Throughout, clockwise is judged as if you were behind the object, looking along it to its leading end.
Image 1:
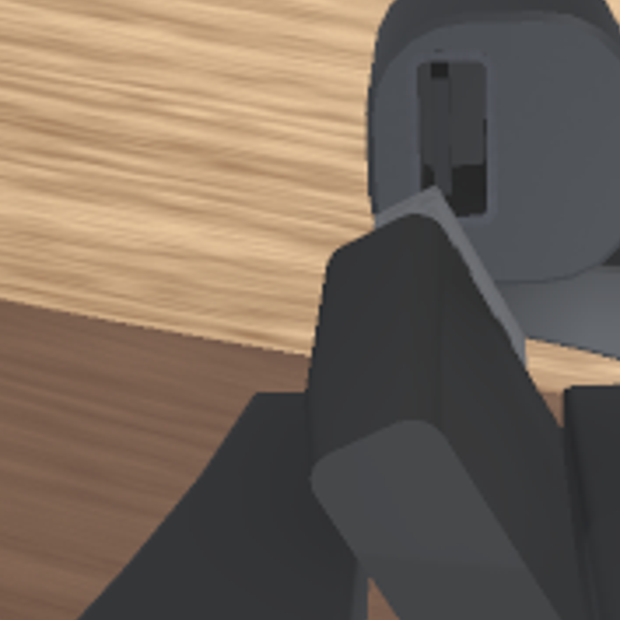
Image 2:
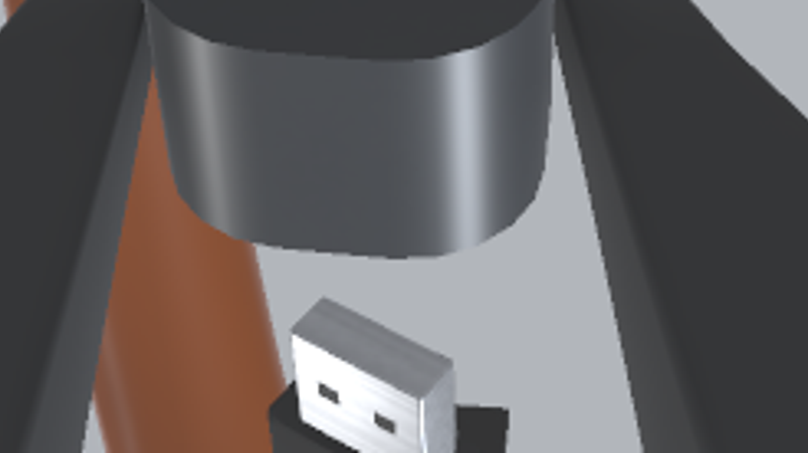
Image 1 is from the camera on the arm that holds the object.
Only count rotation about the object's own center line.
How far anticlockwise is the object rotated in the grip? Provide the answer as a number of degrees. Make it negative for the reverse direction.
27
